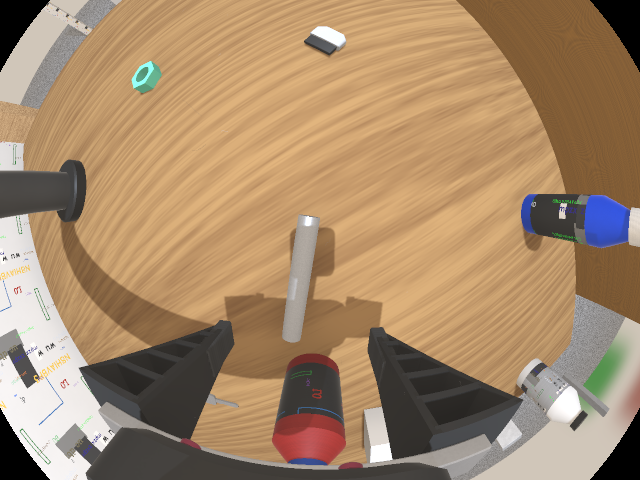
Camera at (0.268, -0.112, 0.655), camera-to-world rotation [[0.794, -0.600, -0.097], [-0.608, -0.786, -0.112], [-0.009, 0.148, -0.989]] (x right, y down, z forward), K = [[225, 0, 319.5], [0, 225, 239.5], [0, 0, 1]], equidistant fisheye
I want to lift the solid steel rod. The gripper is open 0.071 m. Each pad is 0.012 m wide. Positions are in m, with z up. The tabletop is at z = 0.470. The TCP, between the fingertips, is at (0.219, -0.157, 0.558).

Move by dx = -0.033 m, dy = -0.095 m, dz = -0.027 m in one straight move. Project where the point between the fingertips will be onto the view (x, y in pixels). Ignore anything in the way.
(345, 411)

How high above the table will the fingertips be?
0.061 m

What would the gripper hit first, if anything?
The bottle

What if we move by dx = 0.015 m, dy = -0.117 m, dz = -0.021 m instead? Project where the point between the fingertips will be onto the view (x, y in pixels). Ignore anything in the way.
(409, 401)

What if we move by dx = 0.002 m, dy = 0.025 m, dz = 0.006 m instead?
(266, 307)
